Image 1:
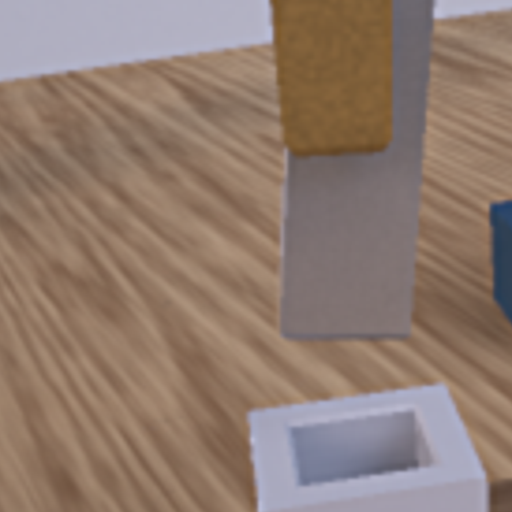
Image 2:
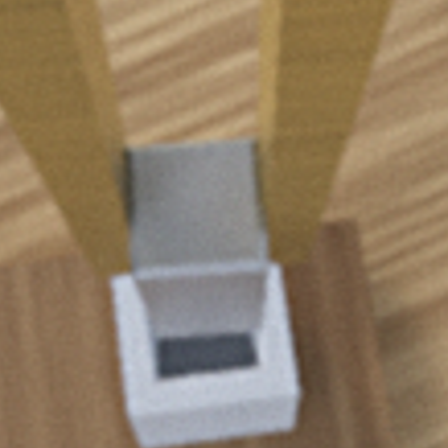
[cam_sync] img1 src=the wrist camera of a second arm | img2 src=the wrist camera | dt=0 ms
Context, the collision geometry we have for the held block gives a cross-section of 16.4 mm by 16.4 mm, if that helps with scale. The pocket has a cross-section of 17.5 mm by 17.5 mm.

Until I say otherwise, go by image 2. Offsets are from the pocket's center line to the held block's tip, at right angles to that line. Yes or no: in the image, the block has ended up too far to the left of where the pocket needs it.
No
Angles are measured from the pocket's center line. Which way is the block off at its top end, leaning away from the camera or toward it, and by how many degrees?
Toward the camera, 7°
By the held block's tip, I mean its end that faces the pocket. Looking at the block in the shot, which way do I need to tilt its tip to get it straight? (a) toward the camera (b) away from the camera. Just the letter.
a
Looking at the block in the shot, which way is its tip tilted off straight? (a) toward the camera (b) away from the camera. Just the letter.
b
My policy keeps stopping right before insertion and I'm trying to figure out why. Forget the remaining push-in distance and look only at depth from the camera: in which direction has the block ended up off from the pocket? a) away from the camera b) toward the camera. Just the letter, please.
a
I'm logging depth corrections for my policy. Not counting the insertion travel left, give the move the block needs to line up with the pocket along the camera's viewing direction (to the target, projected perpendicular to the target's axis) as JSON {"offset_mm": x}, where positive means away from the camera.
{"offset_mm": -1}
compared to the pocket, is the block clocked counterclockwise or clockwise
clockwise
